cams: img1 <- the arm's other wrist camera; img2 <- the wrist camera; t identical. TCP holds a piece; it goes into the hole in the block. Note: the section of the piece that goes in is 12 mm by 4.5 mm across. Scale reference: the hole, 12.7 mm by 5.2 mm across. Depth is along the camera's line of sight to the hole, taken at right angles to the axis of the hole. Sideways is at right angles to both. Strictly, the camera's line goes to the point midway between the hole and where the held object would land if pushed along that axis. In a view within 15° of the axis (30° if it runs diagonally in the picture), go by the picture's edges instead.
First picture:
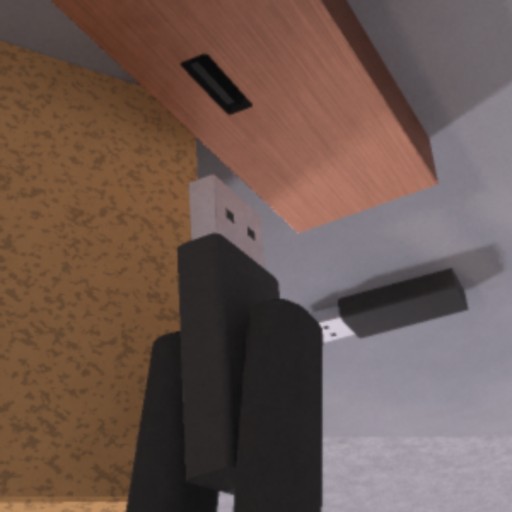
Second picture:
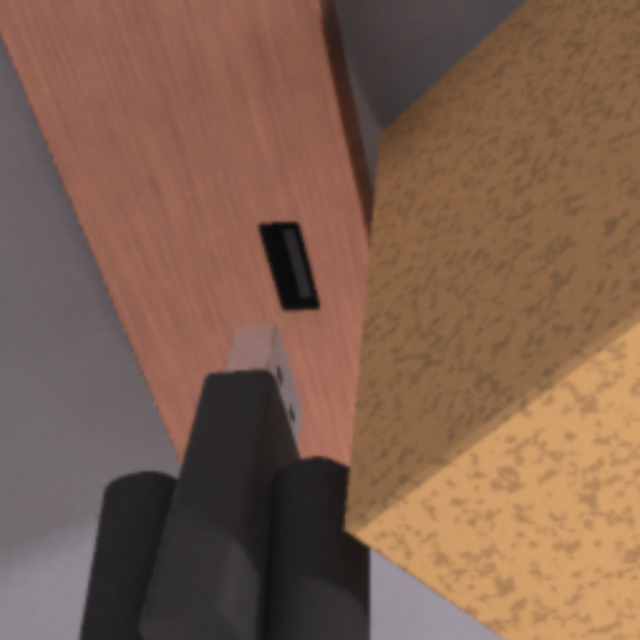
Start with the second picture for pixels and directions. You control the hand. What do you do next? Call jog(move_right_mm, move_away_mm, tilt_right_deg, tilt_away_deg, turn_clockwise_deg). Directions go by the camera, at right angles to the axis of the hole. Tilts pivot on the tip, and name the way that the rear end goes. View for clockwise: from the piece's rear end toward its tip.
jog(0.0, 0.0, 0, 0, 0)
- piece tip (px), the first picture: (226, 199)
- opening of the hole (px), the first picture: (218, 85)
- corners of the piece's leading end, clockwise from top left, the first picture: (187, 182), (213, 172), (261, 215), (237, 224)
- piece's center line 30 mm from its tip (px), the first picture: (237, 368)
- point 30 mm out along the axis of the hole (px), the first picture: (228, 231)
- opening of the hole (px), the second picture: (290, 267)
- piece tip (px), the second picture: (270, 368)
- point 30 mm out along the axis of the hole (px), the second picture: (265, 399)
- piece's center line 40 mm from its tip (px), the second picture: (223, 614)
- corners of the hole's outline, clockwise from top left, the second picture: (256, 223), (298, 220), (321, 309), (282, 312)
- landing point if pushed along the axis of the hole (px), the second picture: (290, 267)
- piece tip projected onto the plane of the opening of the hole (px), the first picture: (218, 85)
